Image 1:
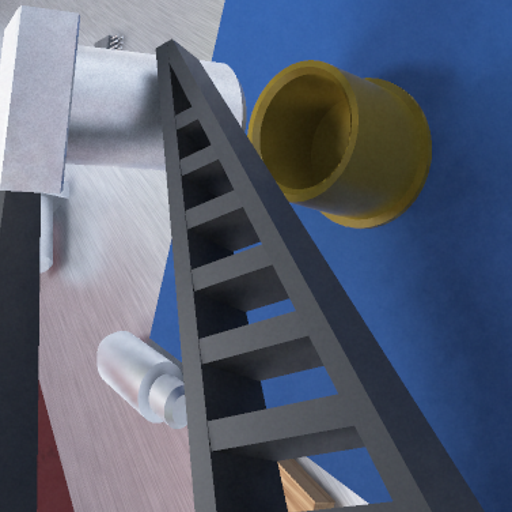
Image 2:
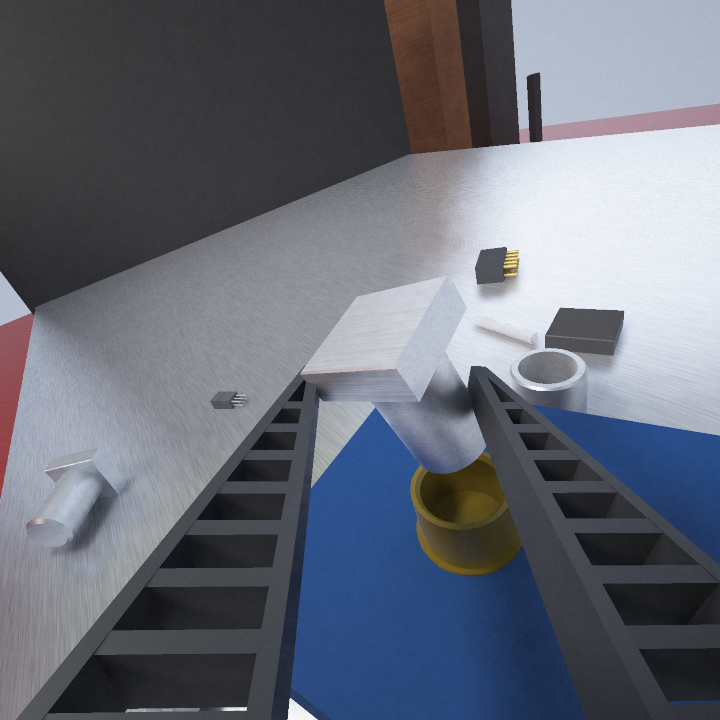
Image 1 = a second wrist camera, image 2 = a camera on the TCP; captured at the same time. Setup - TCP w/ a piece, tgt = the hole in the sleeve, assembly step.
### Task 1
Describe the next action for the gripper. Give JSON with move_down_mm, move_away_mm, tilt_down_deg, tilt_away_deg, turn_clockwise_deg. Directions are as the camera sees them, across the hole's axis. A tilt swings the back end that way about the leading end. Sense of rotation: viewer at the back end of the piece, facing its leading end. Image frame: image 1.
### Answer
{"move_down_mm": -3.4, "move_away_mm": 3.8, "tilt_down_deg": -12, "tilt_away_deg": -11, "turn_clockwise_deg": 0}
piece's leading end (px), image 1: [224, 118]
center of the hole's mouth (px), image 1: [297, 128]
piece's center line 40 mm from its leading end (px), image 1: [47, 101]
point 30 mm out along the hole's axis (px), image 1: [202, 94]
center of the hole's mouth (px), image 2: [460, 484]
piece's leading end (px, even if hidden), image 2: [453, 443]
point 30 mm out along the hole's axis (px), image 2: [446, 421]
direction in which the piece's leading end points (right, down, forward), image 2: [0.52, 0.71, 0.48]
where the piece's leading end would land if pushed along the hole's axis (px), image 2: [464, 496]
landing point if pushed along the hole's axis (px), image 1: [303, 145]
